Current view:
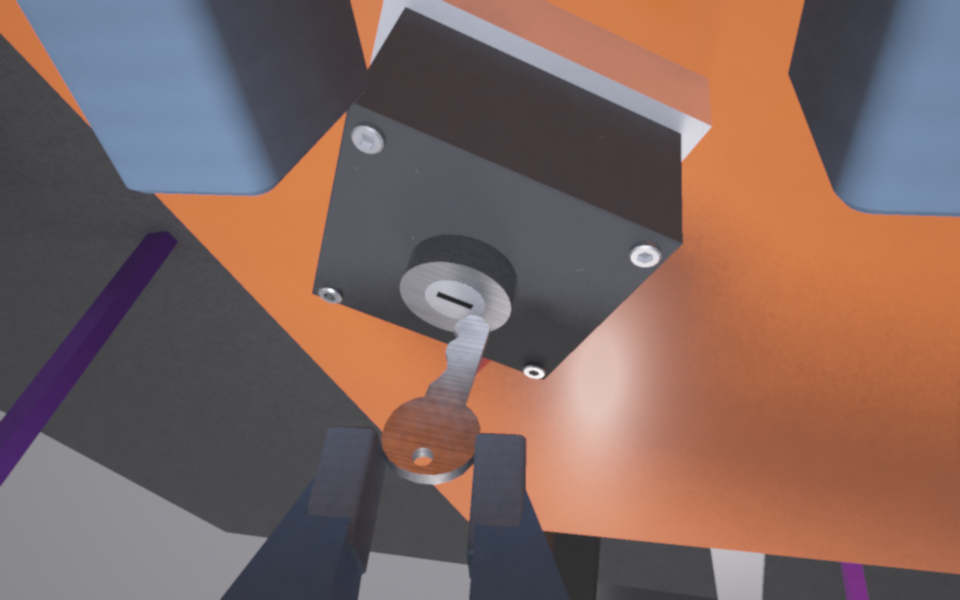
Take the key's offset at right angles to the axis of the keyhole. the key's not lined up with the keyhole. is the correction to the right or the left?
to the left
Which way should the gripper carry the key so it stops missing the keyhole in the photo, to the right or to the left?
It should carry it to the left.
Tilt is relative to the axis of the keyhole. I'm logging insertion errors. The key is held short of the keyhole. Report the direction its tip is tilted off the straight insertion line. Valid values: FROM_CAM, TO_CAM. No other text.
FROM_CAM
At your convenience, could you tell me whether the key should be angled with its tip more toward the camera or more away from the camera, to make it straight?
Toward
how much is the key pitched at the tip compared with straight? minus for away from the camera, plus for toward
-13°
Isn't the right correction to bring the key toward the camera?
Yes
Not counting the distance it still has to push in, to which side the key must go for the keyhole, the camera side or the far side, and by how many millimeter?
To the camera side, 4 mm.
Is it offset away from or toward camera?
Away
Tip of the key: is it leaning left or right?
Right.
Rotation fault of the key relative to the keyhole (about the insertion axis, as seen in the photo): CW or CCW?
CCW
